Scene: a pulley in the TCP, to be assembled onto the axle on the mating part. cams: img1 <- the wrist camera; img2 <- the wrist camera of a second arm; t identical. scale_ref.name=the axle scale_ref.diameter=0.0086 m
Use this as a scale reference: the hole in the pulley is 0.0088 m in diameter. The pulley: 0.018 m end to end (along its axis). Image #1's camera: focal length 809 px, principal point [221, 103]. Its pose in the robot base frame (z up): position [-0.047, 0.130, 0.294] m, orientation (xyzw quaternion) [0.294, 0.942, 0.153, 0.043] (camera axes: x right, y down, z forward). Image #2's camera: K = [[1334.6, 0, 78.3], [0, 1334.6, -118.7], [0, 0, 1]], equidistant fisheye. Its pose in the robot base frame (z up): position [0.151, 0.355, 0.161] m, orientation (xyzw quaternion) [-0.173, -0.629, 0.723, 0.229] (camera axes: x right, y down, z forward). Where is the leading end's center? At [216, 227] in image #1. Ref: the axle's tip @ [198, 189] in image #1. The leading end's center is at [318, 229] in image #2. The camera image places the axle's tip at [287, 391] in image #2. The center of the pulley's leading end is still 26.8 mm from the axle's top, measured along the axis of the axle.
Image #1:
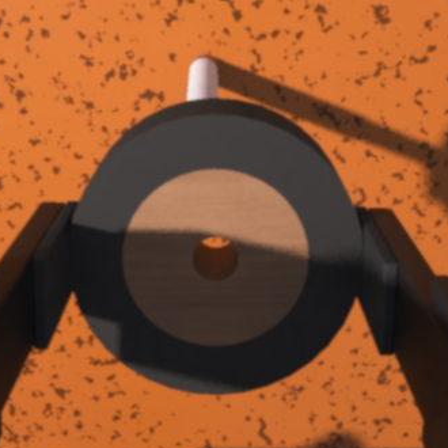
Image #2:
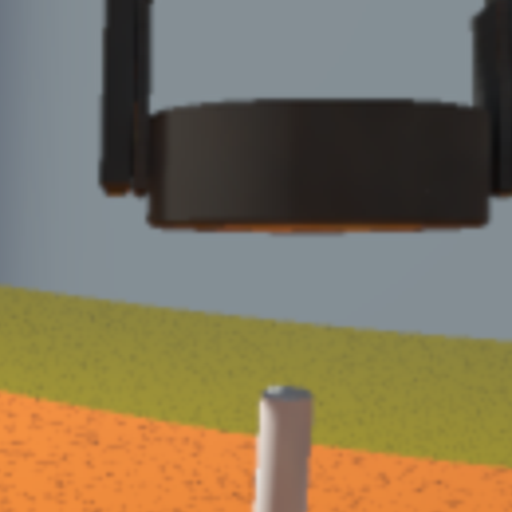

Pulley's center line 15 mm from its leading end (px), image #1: [215, 253]
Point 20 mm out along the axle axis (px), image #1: [196, 226]
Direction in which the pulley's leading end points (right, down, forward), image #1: [0.00, -0.18, 0.98]
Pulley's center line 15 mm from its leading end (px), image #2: [319, 139]
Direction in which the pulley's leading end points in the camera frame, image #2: [-0.03, 0.96, -0.28]
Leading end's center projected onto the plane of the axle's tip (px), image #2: [310, 387]
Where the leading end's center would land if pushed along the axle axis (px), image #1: [215, 177]

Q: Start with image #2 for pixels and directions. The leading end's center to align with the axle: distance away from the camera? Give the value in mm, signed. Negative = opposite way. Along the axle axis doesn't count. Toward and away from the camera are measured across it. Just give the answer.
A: -3.8

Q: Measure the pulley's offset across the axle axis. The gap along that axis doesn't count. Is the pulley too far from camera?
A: Yes

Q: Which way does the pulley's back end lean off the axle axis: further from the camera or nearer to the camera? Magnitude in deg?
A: Further, 7.6 degrees

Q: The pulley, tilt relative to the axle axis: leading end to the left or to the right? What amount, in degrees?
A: Right, 1.6 degrees

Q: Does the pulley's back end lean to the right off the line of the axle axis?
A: No

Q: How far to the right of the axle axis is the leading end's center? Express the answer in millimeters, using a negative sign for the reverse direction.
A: 3.7

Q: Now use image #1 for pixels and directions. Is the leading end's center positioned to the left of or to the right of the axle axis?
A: Right

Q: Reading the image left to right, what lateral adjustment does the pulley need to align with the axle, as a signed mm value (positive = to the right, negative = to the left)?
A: -4.2 mm

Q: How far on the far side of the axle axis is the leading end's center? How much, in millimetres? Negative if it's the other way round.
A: -3.3

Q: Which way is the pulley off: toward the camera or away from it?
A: Toward the camera, 3.3 mm.
